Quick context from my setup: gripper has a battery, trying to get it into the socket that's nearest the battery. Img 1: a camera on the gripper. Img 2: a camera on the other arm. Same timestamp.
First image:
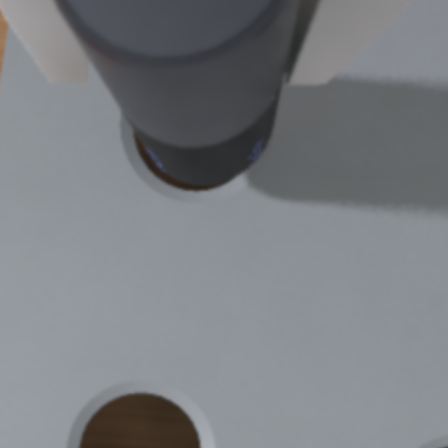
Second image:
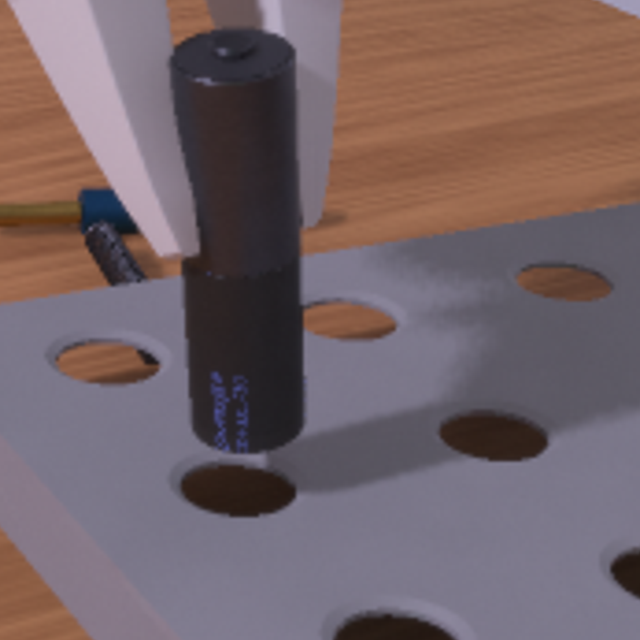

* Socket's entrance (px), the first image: [197, 124]
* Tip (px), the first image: [206, 116]
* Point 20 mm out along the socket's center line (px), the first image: [221, 76]
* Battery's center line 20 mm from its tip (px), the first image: [198, 69]
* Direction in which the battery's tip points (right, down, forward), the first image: [0.15, -0.14, 0.98]
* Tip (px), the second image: [248, 423]
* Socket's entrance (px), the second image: [238, 482]
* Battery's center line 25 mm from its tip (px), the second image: [240, 248]
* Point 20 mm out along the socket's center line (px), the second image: [248, 339]
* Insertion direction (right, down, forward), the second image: [-0.05, 0.87, 0.49]
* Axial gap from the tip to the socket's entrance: 8.9 mm
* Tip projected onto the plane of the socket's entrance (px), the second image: [243, 486]
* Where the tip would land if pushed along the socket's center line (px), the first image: [197, 134]

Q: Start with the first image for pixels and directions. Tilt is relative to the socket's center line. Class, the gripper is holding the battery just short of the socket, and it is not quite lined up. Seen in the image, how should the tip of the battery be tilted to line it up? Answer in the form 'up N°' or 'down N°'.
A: down 2°

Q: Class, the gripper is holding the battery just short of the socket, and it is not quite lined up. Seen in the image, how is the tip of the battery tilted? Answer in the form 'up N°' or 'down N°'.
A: up 2°

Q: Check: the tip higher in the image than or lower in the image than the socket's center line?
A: Lower

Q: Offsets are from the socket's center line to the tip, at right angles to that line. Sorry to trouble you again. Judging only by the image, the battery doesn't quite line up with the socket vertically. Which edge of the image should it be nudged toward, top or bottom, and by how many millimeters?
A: Top, 1.1 mm

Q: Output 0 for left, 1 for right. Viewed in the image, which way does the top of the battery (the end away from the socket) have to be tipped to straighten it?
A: 1

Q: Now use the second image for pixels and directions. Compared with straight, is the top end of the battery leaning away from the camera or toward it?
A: Toward

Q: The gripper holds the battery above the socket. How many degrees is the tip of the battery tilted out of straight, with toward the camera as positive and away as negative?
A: -7°
